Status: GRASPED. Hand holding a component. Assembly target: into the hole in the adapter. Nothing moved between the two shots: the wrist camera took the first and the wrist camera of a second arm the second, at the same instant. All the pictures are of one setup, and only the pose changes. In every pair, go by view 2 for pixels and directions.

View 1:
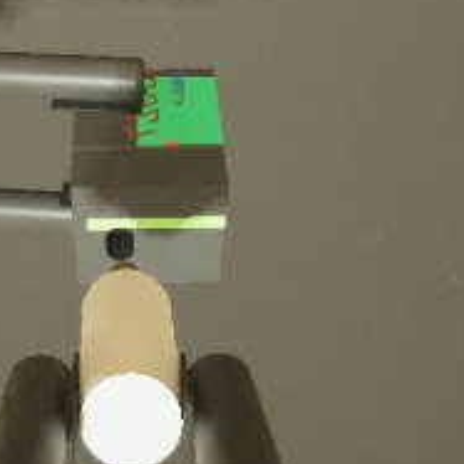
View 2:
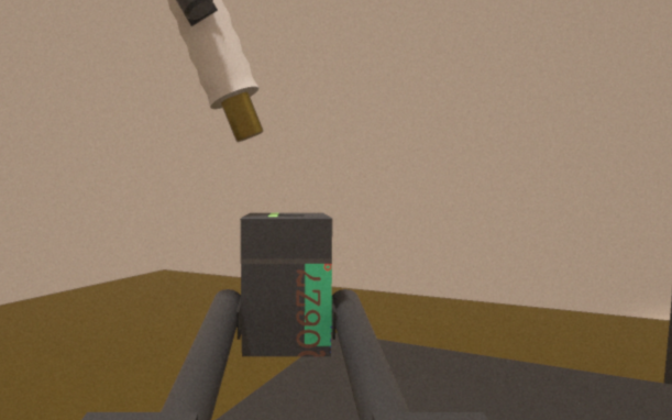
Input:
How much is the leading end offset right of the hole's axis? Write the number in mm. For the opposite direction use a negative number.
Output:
-13.0

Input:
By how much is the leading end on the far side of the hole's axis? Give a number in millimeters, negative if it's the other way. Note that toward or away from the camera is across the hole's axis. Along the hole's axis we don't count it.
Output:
1.6

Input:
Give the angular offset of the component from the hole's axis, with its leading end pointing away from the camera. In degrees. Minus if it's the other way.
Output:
-2

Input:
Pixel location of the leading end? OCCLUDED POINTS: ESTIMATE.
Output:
[250, 136]

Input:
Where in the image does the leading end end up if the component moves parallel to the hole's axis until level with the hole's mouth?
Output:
[251, 215]

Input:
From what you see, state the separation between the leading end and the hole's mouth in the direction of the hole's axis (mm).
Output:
25.1 mm

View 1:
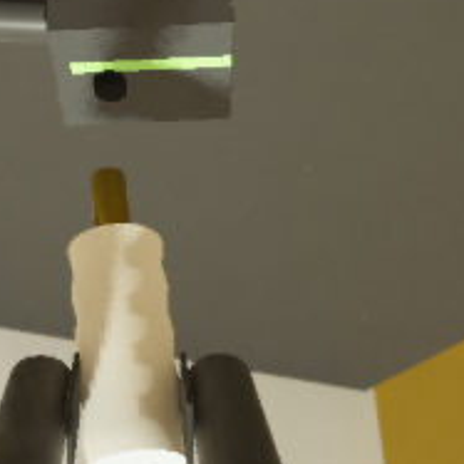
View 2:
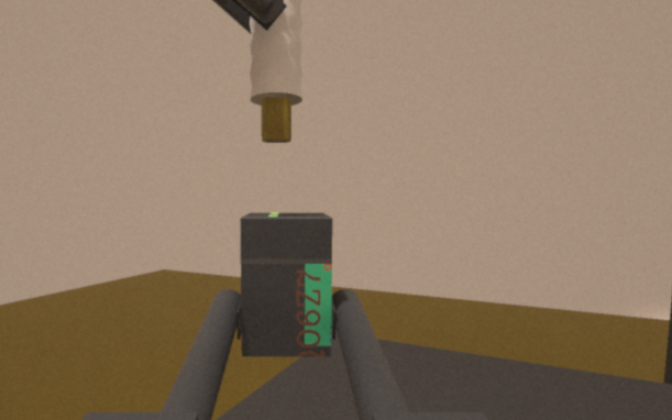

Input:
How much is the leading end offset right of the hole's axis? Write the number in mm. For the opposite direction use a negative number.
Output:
-4.7

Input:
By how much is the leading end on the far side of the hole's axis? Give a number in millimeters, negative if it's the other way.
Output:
0.2

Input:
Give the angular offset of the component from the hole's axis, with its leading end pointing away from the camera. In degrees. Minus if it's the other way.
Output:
-5

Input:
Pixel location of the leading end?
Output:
[276, 141]

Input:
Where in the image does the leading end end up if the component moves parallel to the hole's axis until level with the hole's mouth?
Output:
[276, 215]

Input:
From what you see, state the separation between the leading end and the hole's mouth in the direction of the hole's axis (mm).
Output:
23.6 mm

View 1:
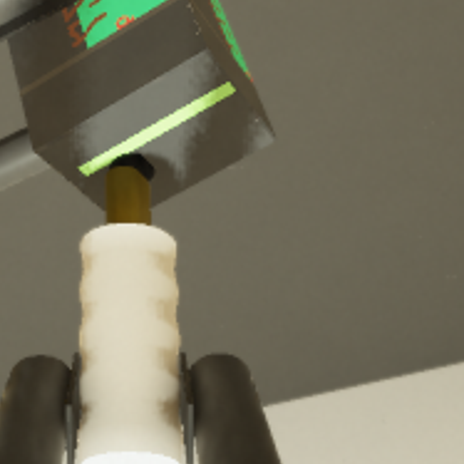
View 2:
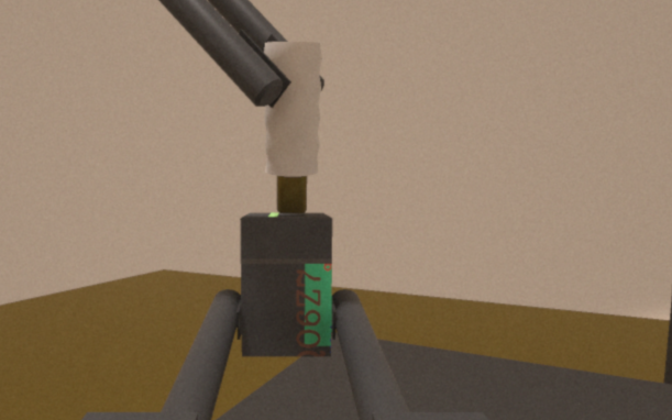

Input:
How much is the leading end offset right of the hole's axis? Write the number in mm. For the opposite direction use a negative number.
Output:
0.2

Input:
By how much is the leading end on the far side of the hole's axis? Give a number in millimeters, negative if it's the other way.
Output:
-1.4

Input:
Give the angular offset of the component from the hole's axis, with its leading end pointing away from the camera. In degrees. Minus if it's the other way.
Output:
15

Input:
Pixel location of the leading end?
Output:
[291, 211]

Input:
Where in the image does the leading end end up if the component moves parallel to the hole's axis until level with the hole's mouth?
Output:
[291, 215]

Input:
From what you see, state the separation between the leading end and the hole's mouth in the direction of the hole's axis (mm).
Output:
1.4 mm

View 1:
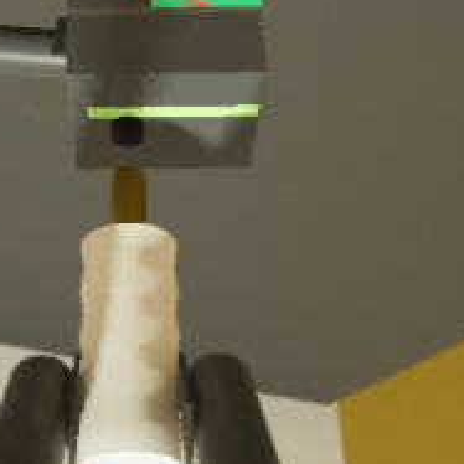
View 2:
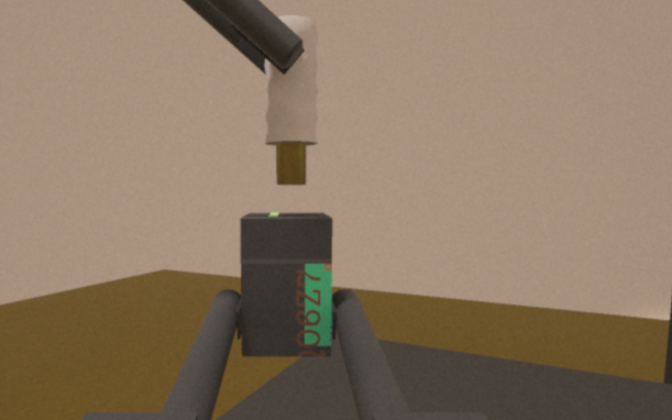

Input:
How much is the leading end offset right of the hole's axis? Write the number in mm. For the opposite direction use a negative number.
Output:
0.0

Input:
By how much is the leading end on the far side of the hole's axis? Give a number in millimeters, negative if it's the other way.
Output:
0.0

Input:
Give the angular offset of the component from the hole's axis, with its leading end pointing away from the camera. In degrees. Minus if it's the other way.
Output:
0

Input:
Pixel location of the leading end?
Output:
[291, 184]

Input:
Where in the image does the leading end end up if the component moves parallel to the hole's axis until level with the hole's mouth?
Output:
[291, 215]

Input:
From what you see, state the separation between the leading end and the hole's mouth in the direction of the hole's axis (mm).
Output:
9.8 mm

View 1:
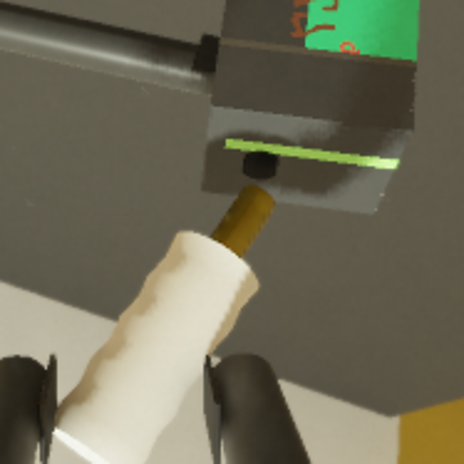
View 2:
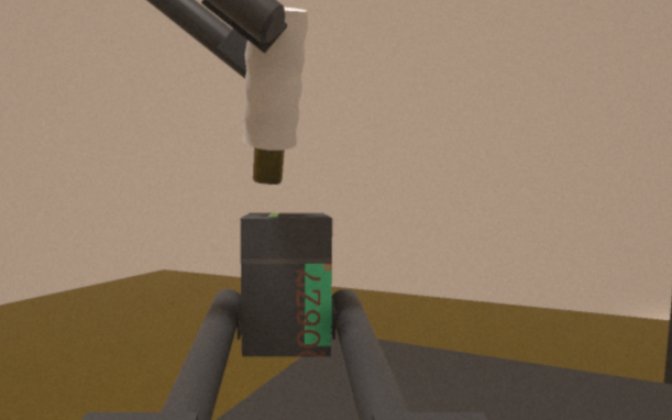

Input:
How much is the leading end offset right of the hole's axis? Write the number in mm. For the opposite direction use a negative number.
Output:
-7.7

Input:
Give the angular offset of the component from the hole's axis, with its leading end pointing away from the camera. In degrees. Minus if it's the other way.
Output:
25

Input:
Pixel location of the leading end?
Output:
[267, 180]

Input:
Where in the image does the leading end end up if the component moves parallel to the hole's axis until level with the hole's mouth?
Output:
[267, 215]

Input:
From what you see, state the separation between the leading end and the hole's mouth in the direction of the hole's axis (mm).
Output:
11.1 mm

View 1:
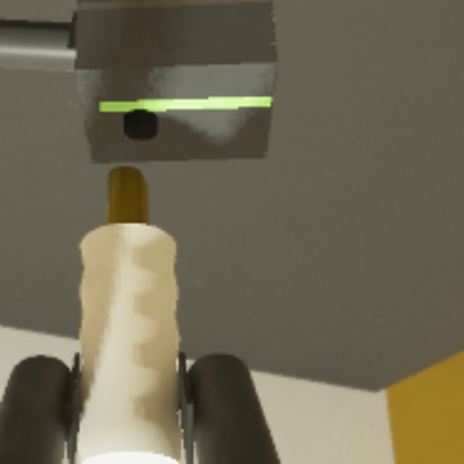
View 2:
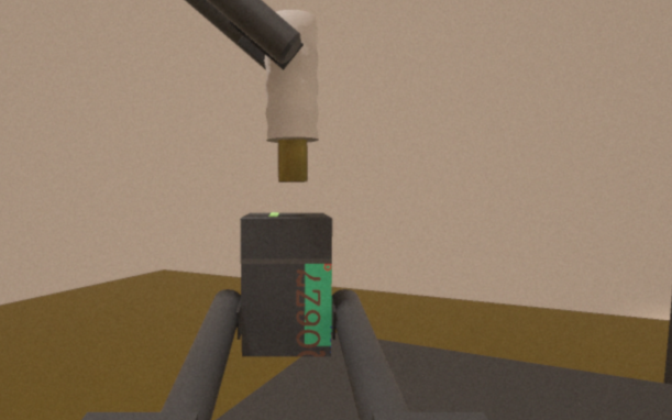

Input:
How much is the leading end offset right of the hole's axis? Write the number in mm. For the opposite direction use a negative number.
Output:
0.6

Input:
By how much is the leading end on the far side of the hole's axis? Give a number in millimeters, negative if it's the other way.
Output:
-2.2

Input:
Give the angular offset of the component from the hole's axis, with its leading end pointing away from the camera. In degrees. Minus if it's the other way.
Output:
-1

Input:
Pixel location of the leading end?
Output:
[293, 182]

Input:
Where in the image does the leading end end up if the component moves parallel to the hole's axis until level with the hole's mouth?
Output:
[292, 215]

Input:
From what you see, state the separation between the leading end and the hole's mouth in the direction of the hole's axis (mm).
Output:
10.6 mm
